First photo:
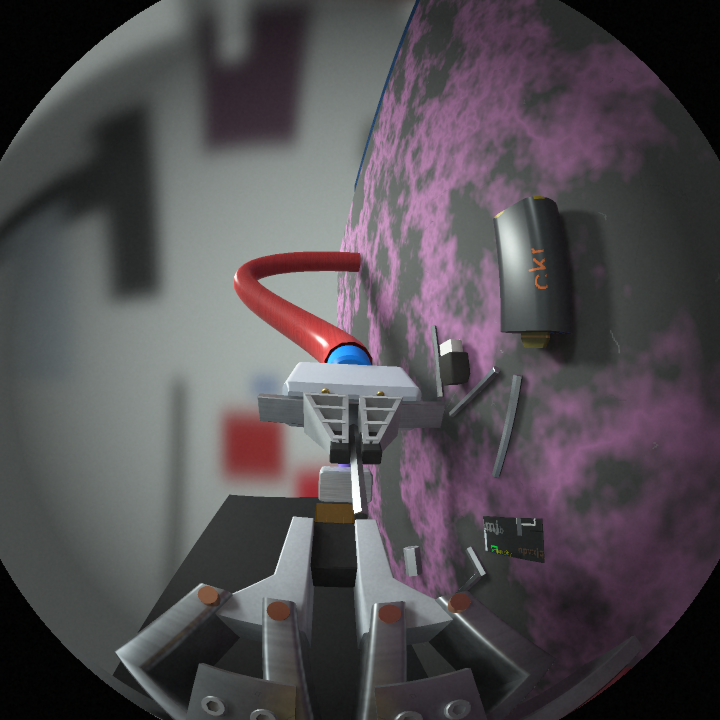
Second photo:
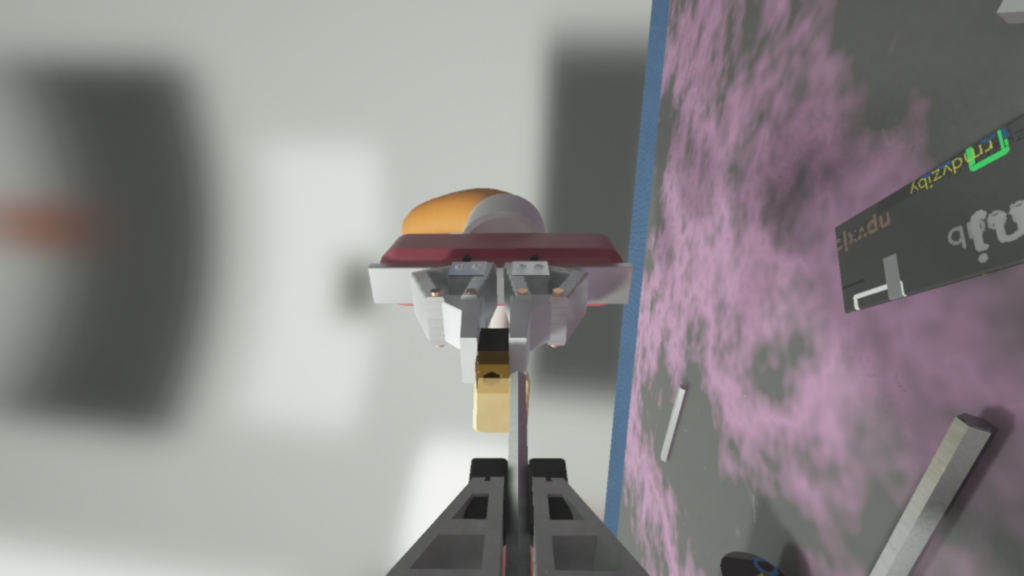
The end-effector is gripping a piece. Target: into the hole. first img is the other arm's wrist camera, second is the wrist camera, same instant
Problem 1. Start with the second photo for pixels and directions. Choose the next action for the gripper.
Move the piece 9 mm to the left and 3 mm away from the viewer. Then slide it straight in.
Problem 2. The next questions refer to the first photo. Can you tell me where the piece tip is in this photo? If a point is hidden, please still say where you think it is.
[360, 517]
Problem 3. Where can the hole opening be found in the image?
[334, 516]
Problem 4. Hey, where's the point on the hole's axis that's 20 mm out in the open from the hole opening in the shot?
[335, 478]
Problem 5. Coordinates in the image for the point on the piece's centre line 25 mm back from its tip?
[357, 473]
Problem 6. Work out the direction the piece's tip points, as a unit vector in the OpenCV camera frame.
[0.06, 0.24, -0.97]
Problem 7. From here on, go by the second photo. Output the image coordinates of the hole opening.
[492, 379]
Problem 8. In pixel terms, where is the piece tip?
[518, 377]
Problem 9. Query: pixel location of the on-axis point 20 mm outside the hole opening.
[488, 421]
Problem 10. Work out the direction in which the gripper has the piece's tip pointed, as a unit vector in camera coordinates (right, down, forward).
[0.01, -0.43, 0.90]
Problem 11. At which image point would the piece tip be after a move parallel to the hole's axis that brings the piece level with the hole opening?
[518, 372]
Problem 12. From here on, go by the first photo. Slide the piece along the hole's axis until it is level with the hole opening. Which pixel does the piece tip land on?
[361, 522]
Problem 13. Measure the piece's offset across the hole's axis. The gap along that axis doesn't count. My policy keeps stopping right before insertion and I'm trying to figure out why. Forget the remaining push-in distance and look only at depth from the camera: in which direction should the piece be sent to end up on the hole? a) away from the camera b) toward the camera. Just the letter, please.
b
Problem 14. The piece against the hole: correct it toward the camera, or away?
toward the camera
